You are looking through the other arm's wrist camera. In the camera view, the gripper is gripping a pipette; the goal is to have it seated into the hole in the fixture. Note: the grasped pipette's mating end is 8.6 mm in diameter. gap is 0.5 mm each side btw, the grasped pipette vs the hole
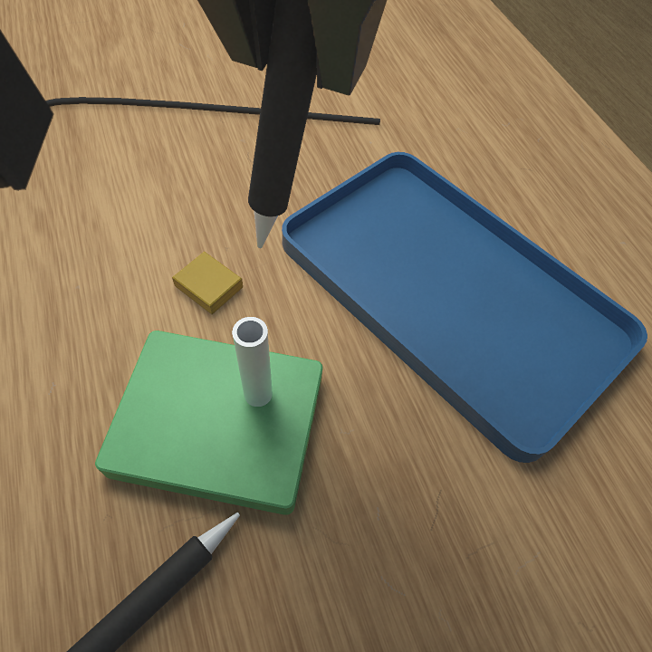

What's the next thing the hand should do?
Tilt the pipette's tail end 10° to the left and 3° toward the viewer, pivoting on its leading end. Shift the pipette 6.5 mm to the left and 11.9 mm toward the viewer. Then slide it straight in.
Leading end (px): (259, 246)
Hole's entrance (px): (250, 331)
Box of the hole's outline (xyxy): [236, 320, 263, 342]
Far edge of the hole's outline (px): (248, 320)
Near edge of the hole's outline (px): (251, 342)
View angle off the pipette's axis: 44°
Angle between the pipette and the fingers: 17°
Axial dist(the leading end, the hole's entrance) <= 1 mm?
No
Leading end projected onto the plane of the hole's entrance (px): (264, 303)
